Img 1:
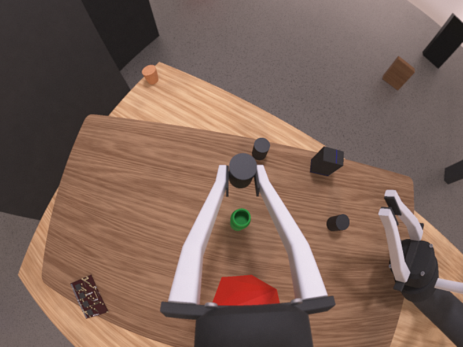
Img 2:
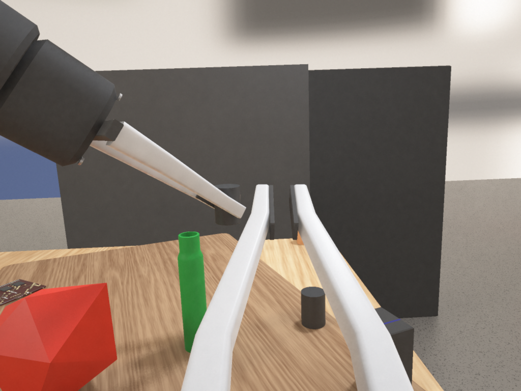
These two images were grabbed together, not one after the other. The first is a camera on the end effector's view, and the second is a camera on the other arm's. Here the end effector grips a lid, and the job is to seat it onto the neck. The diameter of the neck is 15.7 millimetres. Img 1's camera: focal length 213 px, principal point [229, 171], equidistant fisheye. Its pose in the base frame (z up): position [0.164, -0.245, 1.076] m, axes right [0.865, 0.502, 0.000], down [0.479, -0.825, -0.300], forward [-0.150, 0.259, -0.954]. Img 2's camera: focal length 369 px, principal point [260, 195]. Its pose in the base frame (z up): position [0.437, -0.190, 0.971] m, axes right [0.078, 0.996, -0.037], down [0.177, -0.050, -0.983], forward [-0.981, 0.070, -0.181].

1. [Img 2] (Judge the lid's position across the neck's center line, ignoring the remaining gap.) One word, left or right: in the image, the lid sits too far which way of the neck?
right
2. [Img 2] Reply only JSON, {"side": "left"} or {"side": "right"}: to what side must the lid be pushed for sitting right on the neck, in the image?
{"side": "left"}
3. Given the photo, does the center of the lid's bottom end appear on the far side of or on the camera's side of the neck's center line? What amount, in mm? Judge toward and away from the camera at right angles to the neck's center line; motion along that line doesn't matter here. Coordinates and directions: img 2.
Far side, 16 mm
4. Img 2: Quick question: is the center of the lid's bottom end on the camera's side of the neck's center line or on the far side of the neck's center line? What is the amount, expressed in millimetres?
Far side, 16 mm
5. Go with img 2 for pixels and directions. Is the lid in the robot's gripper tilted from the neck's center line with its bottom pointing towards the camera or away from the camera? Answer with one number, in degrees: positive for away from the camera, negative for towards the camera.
1.0
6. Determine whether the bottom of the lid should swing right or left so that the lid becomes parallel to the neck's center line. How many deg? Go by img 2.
Right, 0.8°
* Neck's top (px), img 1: [241, 217]
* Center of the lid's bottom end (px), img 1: [240, 177]
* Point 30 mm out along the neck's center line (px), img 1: [244, 213]
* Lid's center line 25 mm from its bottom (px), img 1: [242, 167]
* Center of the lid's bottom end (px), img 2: [228, 221]
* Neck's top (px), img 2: [188, 234]
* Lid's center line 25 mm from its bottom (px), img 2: [226, 191]
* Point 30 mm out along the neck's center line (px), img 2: [185, 195]
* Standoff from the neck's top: 3 mm
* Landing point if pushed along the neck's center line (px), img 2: [228, 225]
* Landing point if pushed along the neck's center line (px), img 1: [240, 178]
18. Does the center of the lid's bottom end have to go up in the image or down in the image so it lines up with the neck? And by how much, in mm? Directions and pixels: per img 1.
Down, 35 mm
